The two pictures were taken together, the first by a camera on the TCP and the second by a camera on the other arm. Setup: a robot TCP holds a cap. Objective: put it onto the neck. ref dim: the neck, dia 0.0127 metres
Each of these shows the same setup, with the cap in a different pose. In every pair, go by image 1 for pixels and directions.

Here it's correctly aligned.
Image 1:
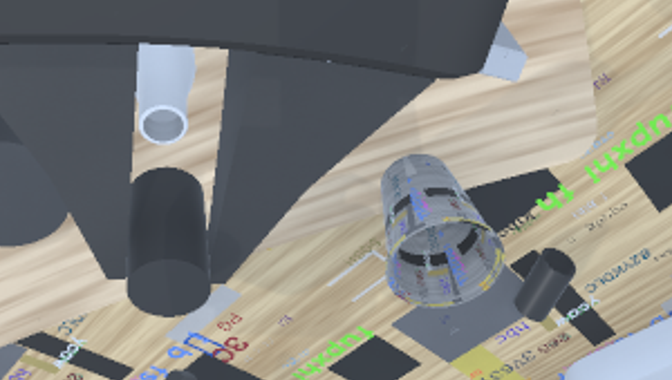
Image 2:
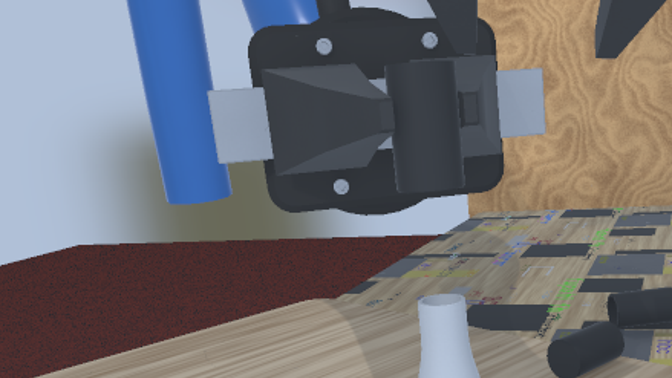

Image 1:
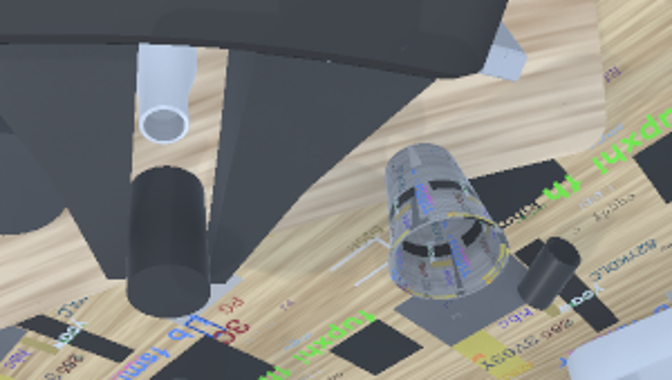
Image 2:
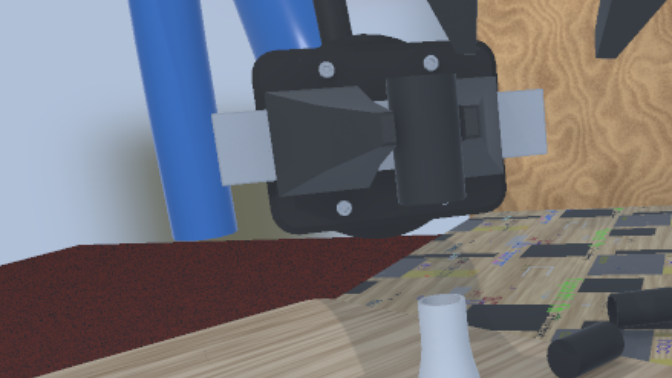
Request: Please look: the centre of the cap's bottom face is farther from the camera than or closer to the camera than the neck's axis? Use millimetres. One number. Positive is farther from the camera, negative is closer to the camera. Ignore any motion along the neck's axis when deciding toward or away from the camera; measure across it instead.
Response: 0.0
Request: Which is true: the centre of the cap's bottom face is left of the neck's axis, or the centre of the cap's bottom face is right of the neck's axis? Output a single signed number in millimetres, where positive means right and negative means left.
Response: 0.0
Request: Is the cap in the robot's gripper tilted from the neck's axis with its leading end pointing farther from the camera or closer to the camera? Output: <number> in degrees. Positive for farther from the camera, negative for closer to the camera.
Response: 0
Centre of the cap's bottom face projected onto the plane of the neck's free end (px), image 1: [164, 125]
